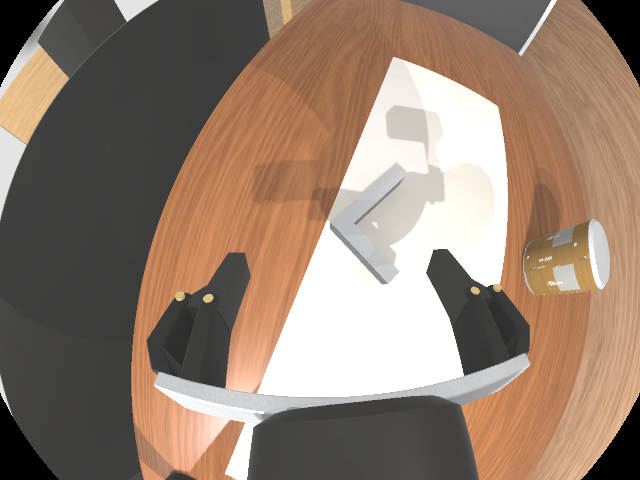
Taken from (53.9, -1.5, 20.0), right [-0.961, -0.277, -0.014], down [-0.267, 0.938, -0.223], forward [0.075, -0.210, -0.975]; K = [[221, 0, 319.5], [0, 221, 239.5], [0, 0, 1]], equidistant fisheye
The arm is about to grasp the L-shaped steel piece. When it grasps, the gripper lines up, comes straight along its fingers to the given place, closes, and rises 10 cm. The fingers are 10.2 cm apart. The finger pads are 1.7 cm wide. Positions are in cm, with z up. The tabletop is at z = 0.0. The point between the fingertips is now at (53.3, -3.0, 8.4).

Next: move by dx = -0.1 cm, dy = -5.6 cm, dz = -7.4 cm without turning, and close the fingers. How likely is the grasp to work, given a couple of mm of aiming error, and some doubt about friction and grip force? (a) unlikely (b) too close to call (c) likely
b

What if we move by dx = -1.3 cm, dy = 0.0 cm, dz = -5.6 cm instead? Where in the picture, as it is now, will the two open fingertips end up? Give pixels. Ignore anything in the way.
(286, 278) and (413, 274)

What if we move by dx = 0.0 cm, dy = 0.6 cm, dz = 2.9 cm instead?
(222, 271) and (454, 266)
